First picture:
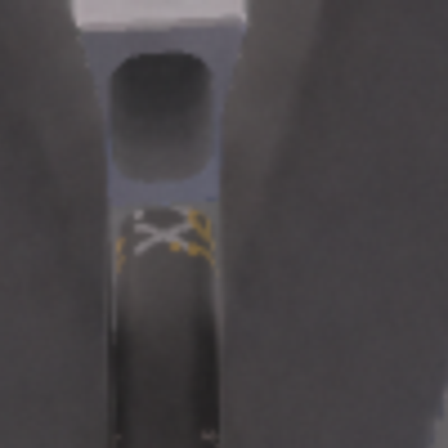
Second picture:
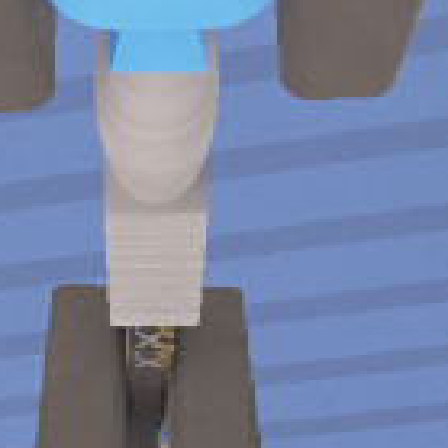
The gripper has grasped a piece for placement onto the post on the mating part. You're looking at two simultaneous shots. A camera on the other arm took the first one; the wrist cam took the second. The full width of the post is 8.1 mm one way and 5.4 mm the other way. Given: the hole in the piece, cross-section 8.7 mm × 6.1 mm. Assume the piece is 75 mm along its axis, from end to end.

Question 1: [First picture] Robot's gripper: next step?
Swing the piece's rear end 3° right and 5° to the far side, pivoting on its leading end. Move the piece 1 mm to the far side. Then push it straight on.
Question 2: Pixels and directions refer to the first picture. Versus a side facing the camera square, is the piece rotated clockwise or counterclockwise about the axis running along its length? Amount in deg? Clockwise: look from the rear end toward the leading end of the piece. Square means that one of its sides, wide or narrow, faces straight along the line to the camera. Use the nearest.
3° counterclockwise
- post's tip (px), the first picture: (166, 271)
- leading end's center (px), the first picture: (161, 119)
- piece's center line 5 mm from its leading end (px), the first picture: (157, 60)
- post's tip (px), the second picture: (151, 323)
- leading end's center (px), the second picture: (153, 277)
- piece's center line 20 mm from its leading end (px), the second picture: (155, 173)
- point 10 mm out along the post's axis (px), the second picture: (155, 275)
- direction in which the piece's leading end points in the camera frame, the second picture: [0.01, 0.41, 0.91]
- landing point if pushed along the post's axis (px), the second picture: (148, 332)
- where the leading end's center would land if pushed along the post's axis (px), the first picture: (161, 251)
